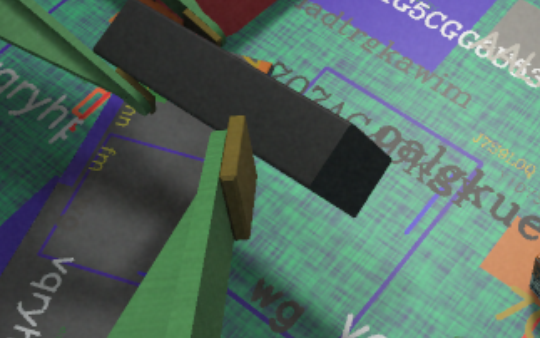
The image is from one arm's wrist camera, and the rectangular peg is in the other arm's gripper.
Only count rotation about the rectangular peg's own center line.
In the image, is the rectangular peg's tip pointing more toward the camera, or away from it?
toward
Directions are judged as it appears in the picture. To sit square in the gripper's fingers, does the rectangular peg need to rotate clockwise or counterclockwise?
clockwise
